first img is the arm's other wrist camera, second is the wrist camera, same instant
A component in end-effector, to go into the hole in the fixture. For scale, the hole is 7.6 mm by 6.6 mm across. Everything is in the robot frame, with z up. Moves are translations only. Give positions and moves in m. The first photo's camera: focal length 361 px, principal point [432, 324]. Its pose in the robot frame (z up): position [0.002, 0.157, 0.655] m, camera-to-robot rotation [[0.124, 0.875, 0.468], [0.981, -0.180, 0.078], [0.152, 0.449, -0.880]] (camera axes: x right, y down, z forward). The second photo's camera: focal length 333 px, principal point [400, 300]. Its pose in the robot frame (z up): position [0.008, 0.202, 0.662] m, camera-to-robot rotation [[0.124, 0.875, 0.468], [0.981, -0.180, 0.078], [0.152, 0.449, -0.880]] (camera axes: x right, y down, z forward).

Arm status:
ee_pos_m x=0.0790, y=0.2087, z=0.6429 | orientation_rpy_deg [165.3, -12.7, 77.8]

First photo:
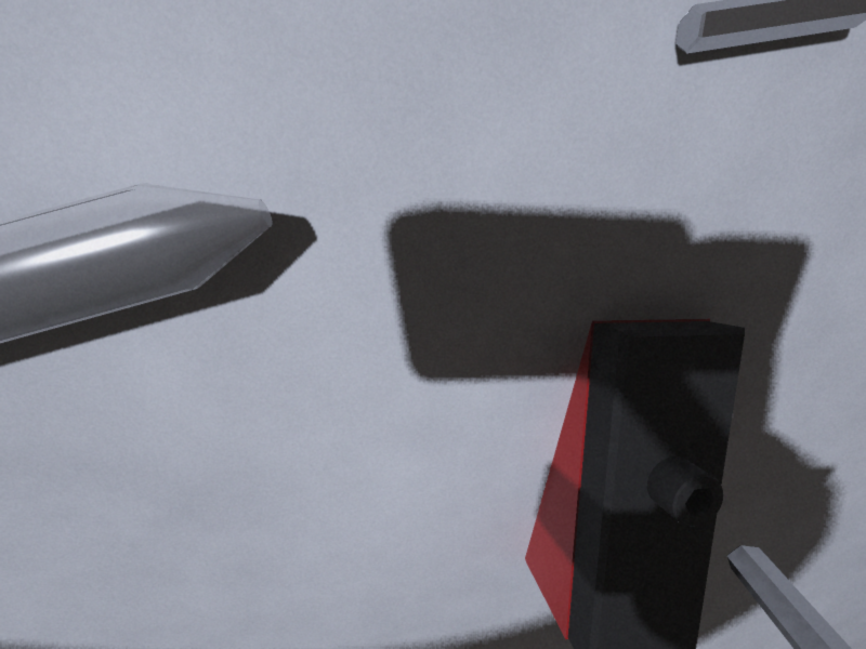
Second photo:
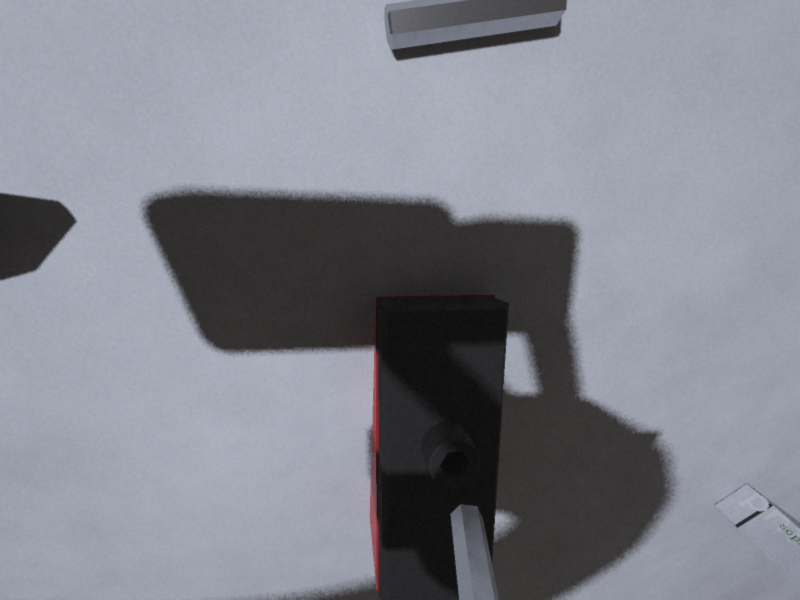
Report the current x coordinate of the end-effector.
0.0790
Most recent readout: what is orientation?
[165.3, -12.7, 77.8]
